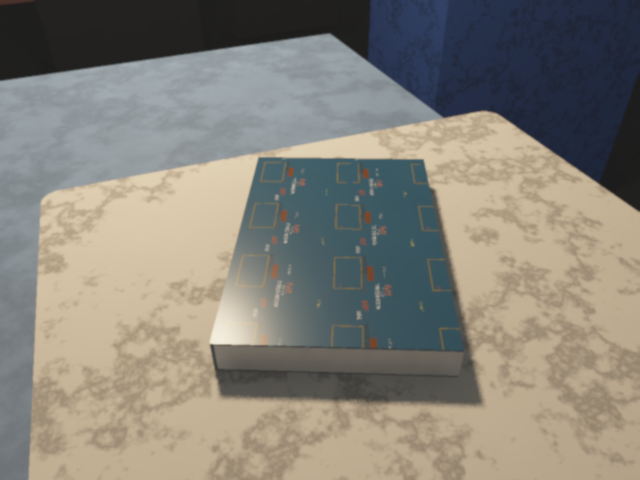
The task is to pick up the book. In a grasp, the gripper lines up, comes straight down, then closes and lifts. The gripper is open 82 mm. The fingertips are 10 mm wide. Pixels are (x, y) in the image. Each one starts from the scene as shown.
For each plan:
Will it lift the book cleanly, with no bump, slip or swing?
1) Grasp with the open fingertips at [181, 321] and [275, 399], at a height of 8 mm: No
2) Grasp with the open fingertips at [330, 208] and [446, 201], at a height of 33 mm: No
